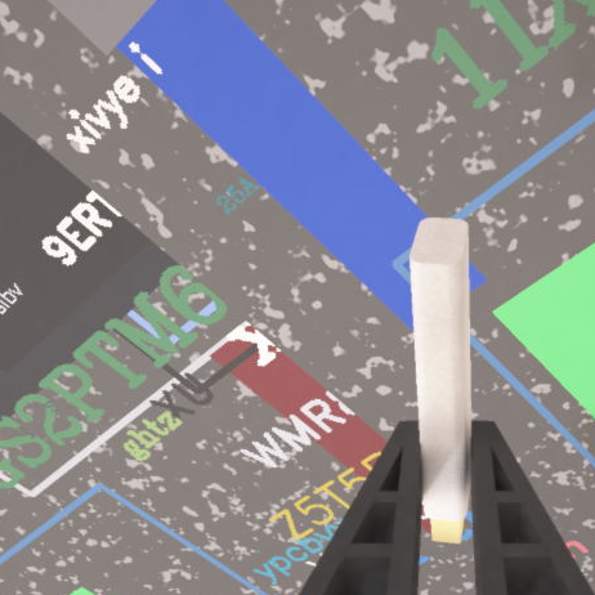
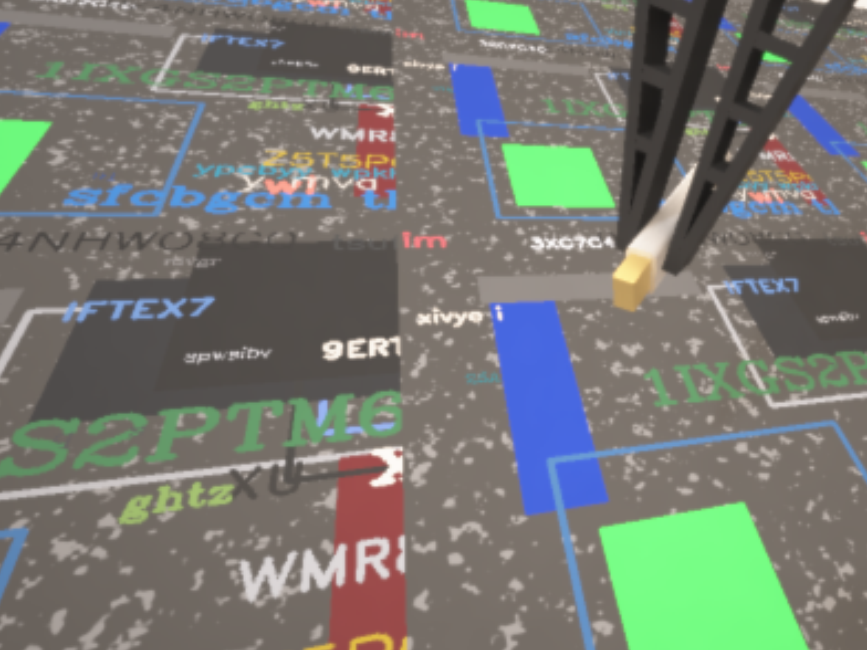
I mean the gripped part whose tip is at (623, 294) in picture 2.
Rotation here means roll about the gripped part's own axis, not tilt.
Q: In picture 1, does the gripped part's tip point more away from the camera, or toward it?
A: Away
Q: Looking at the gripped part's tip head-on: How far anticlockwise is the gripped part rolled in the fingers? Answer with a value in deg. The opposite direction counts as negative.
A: 8.0
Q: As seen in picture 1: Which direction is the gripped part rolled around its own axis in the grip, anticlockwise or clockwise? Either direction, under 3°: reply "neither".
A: Clockwise
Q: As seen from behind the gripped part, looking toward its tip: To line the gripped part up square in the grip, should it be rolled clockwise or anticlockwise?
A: Anticlockwise
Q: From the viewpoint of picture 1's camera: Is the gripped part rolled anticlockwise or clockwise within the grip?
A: Clockwise
